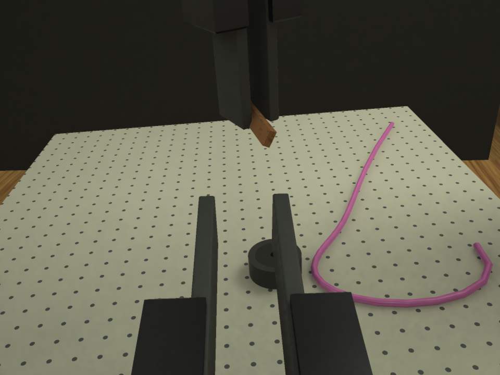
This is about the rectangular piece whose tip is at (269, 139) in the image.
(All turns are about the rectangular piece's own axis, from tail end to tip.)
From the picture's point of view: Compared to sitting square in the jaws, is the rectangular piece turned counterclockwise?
no
